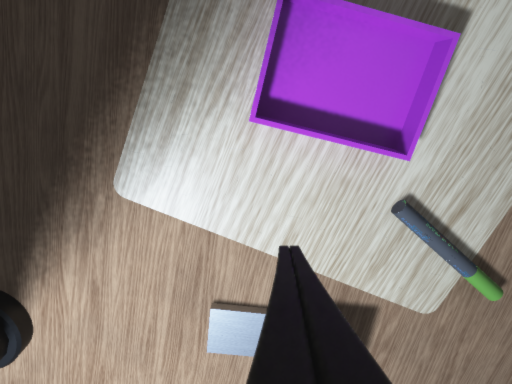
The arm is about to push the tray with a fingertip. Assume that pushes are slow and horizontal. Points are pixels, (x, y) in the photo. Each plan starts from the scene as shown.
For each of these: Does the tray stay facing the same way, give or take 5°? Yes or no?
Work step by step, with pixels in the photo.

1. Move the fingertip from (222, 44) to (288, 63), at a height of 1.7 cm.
Center of mass: (344, 79)
The line of the push goes through the center of mass.
That leaves almost no lever to turn it.
Answer: Yes

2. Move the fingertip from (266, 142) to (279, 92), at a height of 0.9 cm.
Center of mass: (344, 79)
Looking along the push, its line passes 4.7 cm left of the center of mass.
Pushing on the left turns it clockwise.
Answer: No
